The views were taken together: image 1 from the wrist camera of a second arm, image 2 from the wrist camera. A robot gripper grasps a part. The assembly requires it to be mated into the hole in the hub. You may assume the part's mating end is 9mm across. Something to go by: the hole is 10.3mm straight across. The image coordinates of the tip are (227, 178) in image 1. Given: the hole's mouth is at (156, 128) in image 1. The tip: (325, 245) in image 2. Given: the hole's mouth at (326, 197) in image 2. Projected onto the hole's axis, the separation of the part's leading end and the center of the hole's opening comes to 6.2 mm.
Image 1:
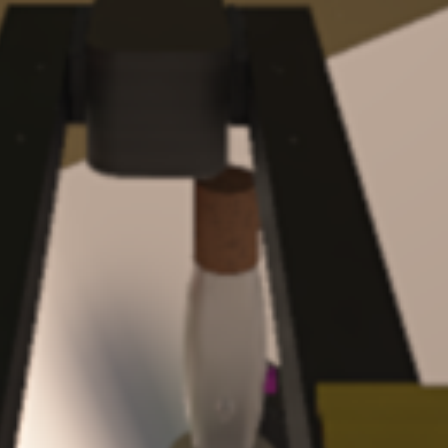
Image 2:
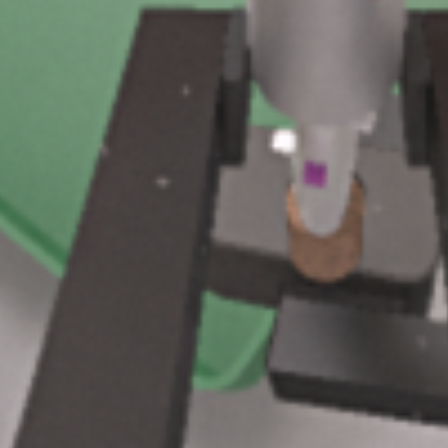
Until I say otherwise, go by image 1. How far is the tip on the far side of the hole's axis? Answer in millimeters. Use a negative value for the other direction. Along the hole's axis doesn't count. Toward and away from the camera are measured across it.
-1.2
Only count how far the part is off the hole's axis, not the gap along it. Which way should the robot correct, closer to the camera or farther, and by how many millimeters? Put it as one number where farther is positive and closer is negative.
+1.2 mm
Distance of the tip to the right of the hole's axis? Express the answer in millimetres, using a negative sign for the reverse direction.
9.5
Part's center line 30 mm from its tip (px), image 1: (223, 387)
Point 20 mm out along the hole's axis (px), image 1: (155, 270)
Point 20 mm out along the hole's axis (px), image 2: (330, 116)
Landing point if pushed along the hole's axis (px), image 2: (324, 268)
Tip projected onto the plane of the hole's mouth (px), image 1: (228, 133)
